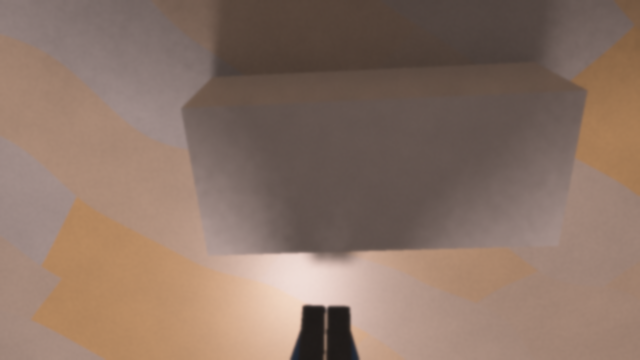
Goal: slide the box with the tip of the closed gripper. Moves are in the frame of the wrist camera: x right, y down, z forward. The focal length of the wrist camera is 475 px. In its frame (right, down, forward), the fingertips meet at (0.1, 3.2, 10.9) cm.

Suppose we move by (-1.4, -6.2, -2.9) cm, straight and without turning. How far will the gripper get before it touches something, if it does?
About 1.9 cm
